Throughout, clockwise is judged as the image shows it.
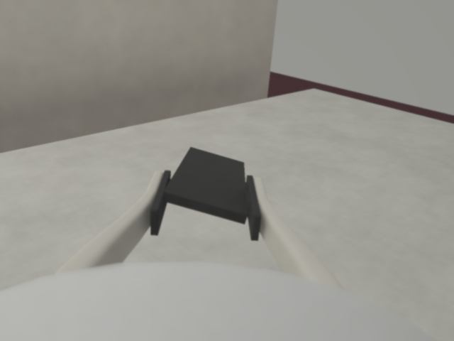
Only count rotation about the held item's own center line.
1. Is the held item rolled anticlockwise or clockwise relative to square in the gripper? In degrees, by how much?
Clockwise, 12°

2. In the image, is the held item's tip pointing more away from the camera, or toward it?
Away
